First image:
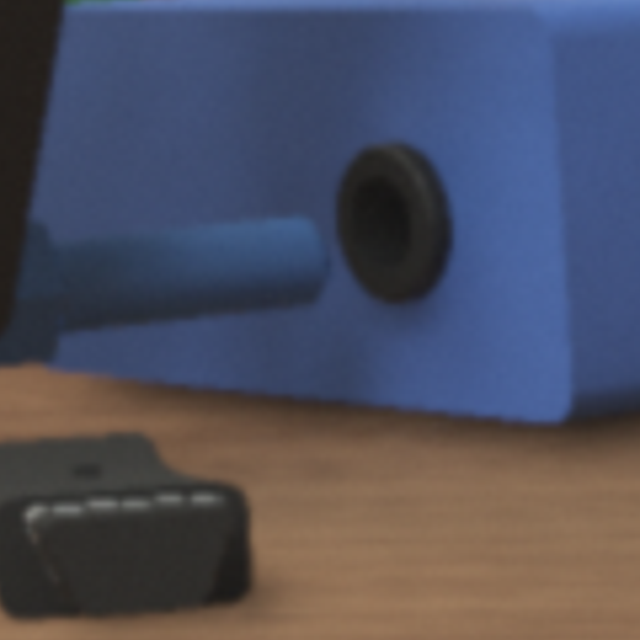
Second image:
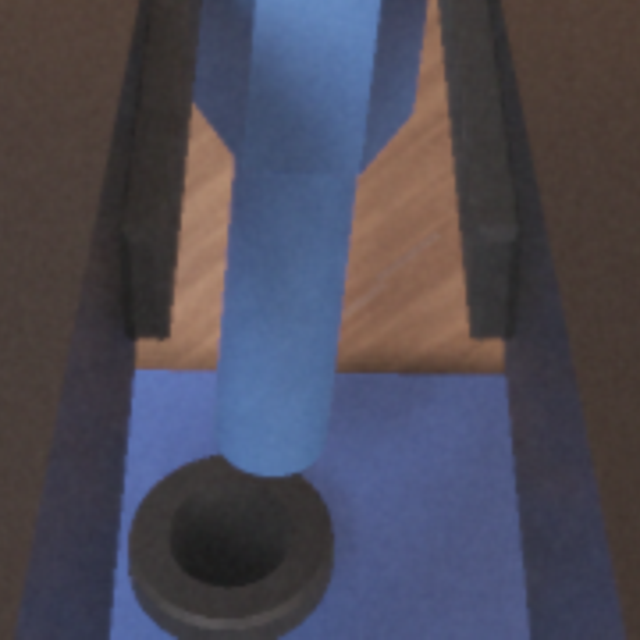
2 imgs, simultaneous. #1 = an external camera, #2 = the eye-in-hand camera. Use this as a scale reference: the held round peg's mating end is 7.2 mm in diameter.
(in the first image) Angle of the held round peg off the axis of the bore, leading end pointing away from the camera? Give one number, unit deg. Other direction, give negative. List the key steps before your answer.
If it were straight, the held round peg would be seen about 53° from end-on
It's seen about 58° from end-on
Its tail end leans 58 - 53 = 5° away from the camera, so its leading end points towards the camera
Final answer: -5

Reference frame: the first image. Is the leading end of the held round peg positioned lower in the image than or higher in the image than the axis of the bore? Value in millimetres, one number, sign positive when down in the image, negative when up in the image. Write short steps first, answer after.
Leading end at (312, 260), bore at (381, 224)
Gap along the axis ≈ 5.3 mm
Pushed straight in, it lands at (364, 254)
Its miss has a component of 28.0 px down in the image
Scale that way ≈ 12.42 px/mm
Offset = 28.0 / 12.42 = 2.3 mm
Final answer: +2.3

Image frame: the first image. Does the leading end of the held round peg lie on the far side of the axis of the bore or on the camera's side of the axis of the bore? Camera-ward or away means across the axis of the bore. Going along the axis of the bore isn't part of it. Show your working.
The first image: leading end at (312, 260), bore at (381, 224)
The second image: leading end at (269, 440), bore at (230, 532)
Let g be the gap along the axis, d the offset away from the first image's camera, and s the offset downward in the first image
s ≈ 2.3 mm
In the first image it looks 5.8 mm out along the axis: 0.79 g + 0.61 d = 5.8
In the second image it looks 2.6 mm across the axis (right is positive): 1.0 d - 0.02 s = 2.6
Solving: g = 5.3 mm, d = 2.6 mm
Final answer: far side
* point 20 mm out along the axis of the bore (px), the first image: (180, 247)
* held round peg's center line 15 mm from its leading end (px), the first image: (153, 277)
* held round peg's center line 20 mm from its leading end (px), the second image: (293, 194)
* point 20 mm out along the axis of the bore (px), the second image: (223, 293)
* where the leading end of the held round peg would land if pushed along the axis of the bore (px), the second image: (270, 499)

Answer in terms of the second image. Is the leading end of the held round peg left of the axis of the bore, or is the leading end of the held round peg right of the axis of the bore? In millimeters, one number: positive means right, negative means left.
+2.6

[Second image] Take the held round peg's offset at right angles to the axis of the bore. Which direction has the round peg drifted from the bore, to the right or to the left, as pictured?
It has drifted to the right.
